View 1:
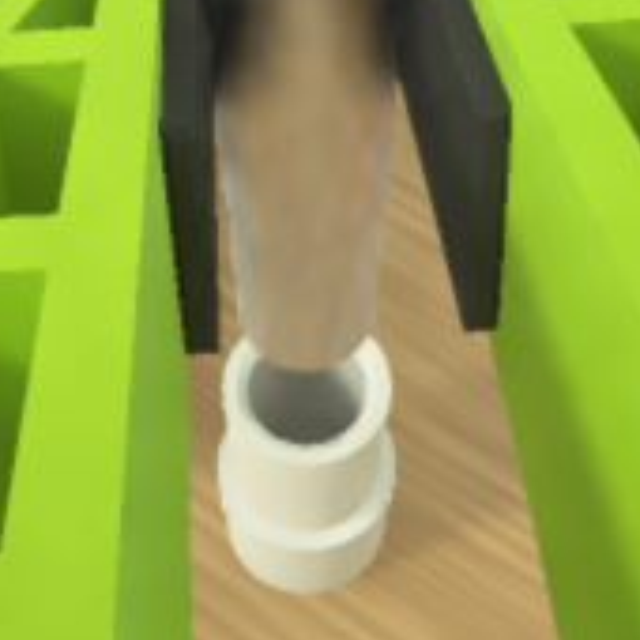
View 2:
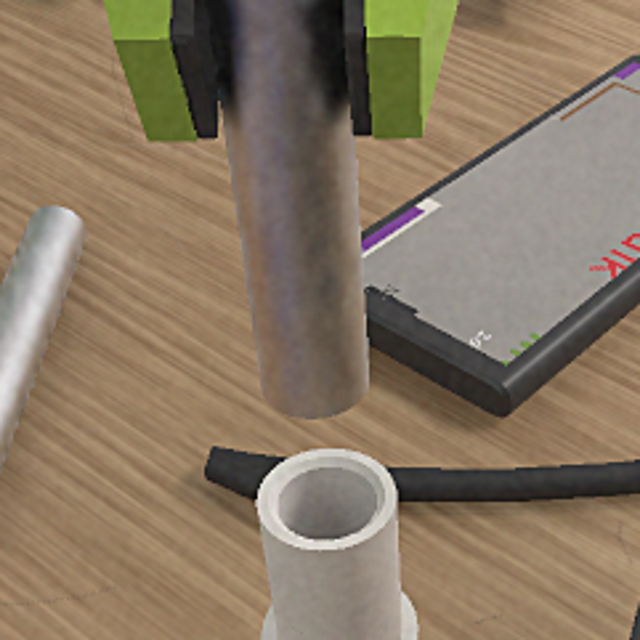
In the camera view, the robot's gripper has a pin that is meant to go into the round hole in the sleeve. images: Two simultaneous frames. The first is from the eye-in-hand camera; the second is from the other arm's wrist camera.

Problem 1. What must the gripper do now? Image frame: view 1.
It's lined up and straight, so push it straight in.
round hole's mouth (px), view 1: x=306, y=385
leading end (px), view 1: x=306, y=308
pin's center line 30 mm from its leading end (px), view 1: x=305, y=107
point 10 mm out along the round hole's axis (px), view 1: x=306, y=344
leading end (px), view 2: x=315, y=381
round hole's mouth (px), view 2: x=326, y=497
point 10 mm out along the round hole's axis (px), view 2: x=320, y=434
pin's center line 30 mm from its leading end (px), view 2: x=289, y=125
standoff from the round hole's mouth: 17.7 mm
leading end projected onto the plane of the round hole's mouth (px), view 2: x=326, y=497
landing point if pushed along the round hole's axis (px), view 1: x=306, y=385
